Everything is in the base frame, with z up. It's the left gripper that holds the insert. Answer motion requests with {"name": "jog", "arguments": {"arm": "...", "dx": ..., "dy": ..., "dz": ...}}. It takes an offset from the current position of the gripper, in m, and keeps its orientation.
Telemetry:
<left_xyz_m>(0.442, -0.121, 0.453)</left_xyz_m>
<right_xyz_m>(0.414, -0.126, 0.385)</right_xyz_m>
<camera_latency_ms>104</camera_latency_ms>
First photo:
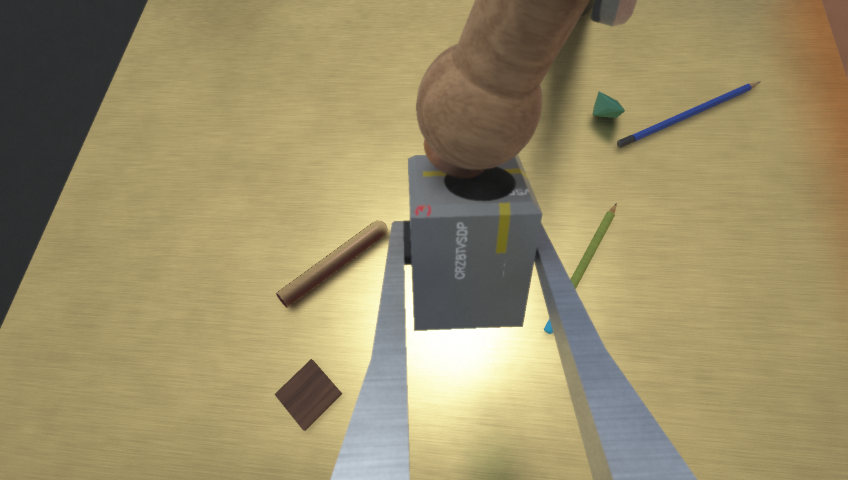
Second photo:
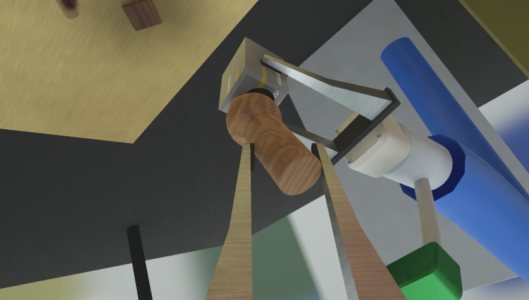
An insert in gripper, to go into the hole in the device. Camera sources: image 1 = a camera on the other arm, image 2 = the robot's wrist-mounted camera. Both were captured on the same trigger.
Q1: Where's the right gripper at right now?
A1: (0.414, -0.126, 0.385)
